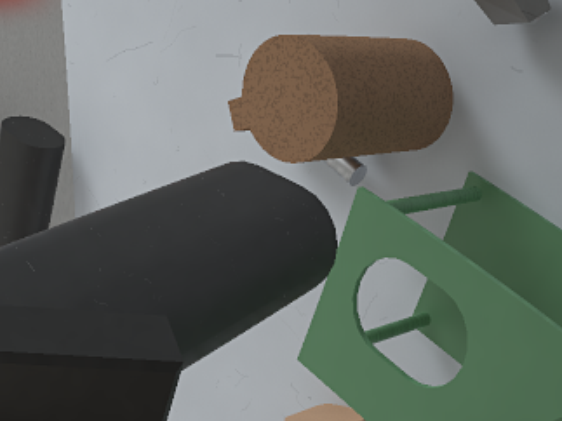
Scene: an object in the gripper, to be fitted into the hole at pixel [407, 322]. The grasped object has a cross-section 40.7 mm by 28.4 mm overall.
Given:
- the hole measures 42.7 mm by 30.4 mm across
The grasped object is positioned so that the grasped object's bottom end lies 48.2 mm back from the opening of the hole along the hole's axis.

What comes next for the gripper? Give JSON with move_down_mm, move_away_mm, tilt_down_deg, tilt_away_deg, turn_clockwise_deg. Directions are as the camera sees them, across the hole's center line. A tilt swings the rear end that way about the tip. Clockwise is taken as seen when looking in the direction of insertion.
{"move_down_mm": 33.7, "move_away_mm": -0.1, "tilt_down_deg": -10, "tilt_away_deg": 10, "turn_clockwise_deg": 1}
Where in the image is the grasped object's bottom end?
[266, 226]
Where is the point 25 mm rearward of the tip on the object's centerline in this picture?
[213, 252]
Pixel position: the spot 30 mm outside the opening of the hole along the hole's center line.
[344, 343]
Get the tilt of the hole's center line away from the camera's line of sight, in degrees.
37°
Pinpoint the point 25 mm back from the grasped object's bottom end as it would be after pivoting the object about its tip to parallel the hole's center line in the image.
[194, 239]
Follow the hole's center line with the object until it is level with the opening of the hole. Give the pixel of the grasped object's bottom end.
[378, 206]
